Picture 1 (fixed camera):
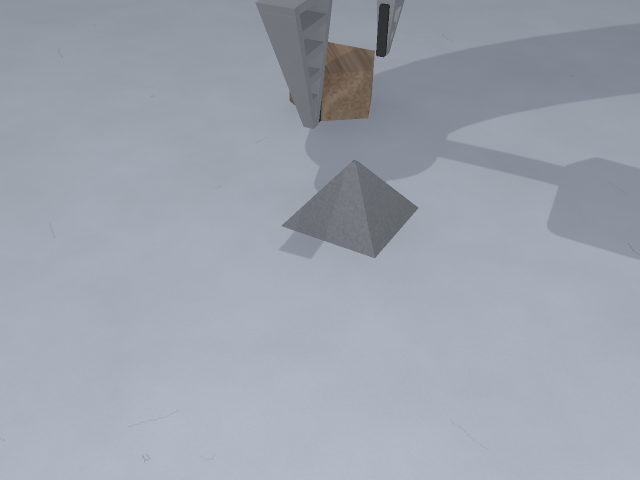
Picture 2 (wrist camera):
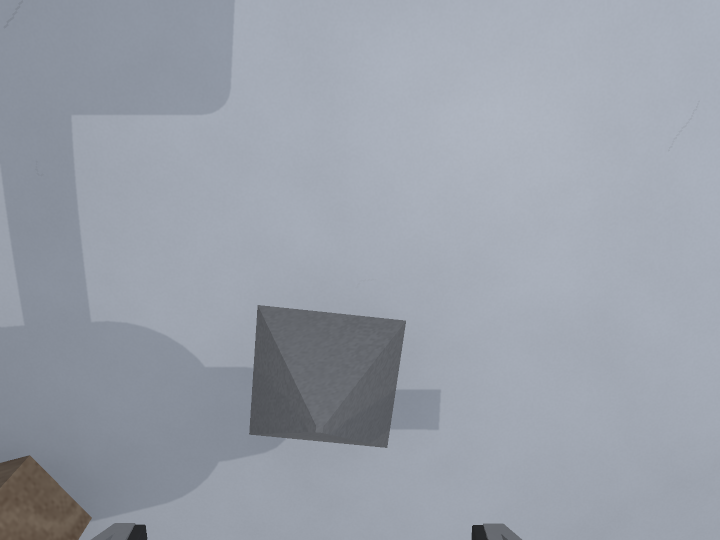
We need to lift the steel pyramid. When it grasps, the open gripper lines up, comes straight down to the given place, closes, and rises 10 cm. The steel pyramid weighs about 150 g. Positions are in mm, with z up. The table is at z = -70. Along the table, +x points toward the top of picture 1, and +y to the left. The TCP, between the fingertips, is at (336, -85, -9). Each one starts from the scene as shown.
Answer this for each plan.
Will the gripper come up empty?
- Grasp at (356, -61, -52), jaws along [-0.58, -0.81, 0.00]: Yes
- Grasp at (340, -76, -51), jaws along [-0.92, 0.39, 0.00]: Yes
